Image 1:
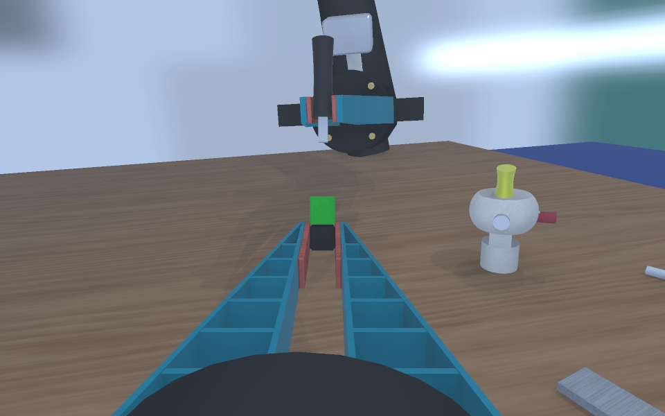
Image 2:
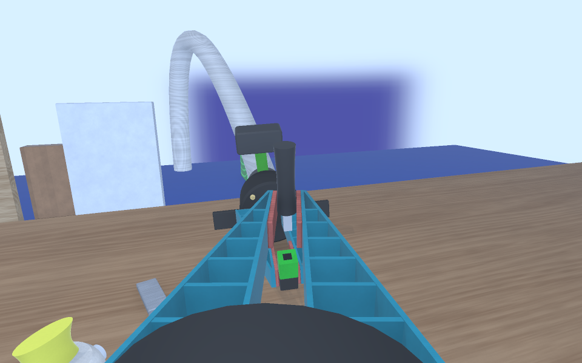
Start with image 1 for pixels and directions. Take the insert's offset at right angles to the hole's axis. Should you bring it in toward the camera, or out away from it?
In toward the camera
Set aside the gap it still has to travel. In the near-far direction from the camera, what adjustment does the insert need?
Move it nearer the camera.
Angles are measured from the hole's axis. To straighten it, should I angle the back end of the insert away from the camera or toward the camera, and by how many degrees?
Away from the camera, 4 degrees
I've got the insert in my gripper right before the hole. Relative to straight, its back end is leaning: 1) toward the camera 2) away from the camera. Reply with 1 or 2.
1
